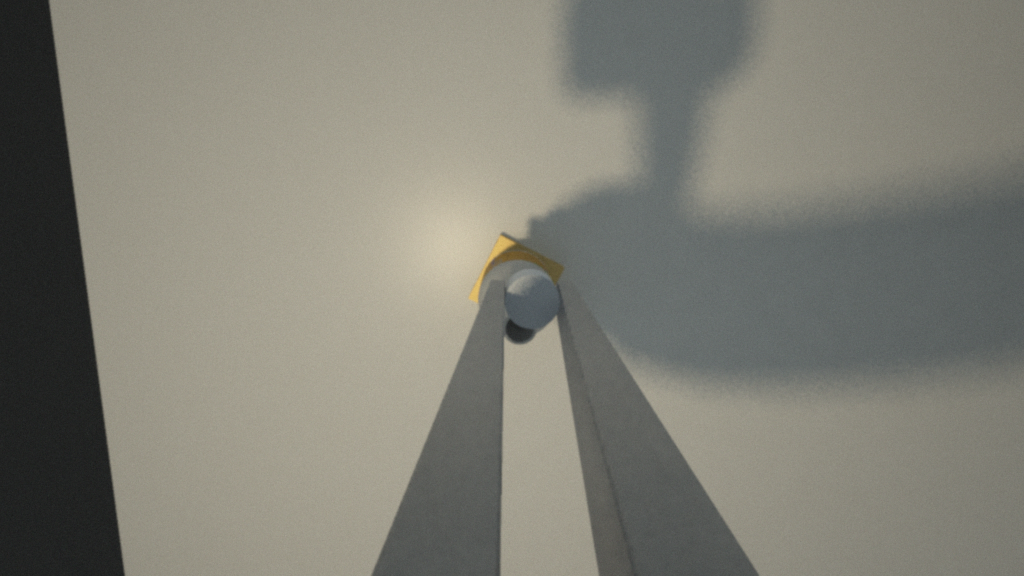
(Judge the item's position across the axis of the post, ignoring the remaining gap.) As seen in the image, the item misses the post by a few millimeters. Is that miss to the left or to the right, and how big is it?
To the right, 6.3 mm

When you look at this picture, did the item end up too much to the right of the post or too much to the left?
right

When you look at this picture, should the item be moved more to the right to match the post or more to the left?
left

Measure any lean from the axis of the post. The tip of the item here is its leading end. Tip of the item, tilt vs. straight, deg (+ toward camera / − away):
-4°

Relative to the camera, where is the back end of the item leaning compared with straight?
Toward the camera

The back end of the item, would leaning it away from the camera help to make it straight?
Yes

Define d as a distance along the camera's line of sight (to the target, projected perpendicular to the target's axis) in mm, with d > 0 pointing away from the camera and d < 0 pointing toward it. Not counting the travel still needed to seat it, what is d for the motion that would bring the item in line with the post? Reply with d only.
16.9
